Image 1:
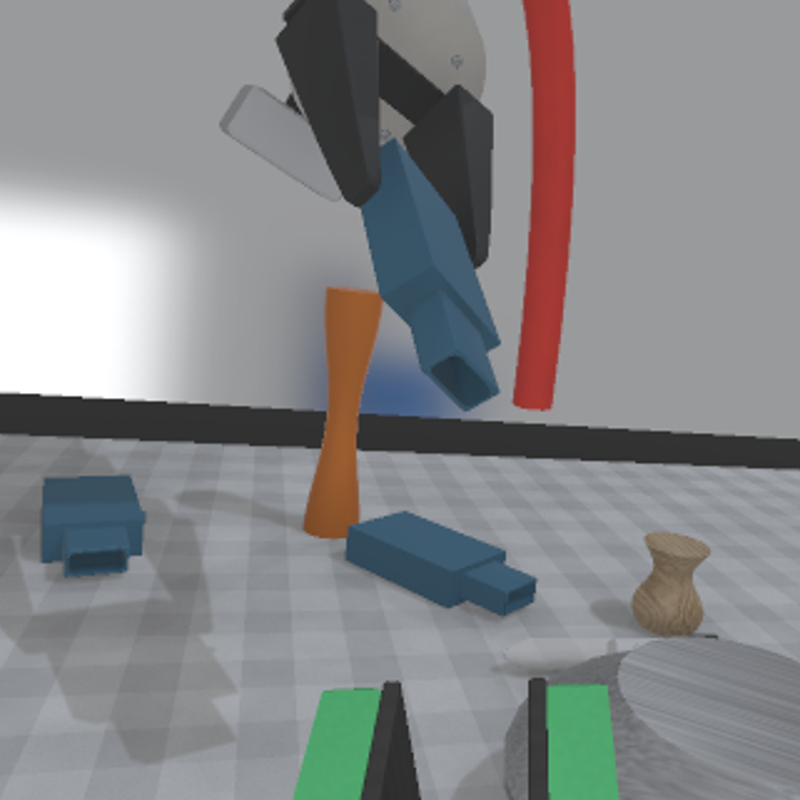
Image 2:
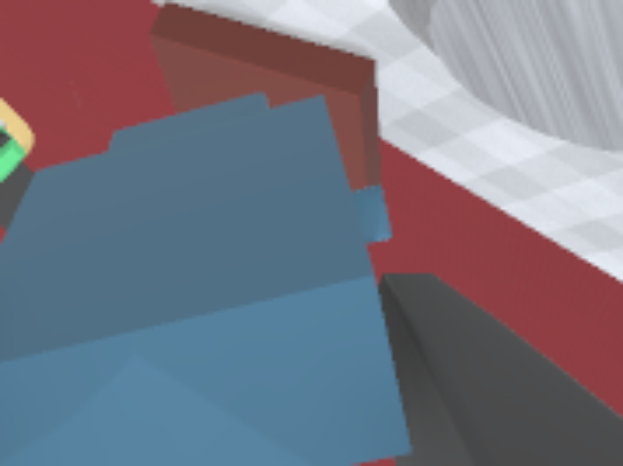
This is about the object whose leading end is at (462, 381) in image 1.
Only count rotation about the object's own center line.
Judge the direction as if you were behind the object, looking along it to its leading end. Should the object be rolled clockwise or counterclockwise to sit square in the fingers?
Clockwise
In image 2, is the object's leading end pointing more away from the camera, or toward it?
Away
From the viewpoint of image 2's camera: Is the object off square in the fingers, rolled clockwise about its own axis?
No
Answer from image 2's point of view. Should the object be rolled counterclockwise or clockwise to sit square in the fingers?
Clockwise
